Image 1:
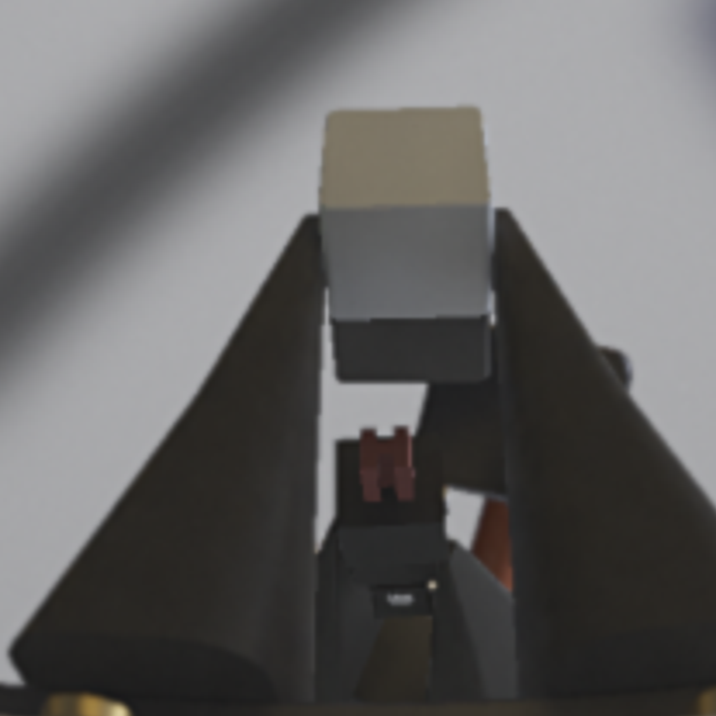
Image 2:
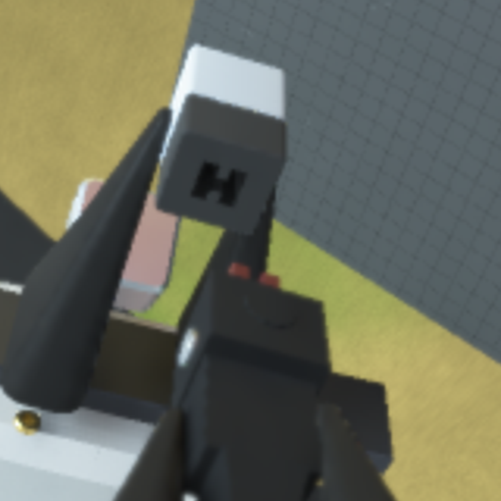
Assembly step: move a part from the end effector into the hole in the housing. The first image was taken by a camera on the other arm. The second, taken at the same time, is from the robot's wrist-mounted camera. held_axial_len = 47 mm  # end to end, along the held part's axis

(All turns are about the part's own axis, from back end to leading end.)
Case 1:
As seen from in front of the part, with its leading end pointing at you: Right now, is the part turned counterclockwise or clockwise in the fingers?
counterclockwise

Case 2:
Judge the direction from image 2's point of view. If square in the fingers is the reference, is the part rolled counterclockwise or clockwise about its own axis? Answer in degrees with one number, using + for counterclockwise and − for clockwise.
-23

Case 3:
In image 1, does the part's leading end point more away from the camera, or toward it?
toward

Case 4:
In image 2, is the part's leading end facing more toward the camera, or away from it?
away
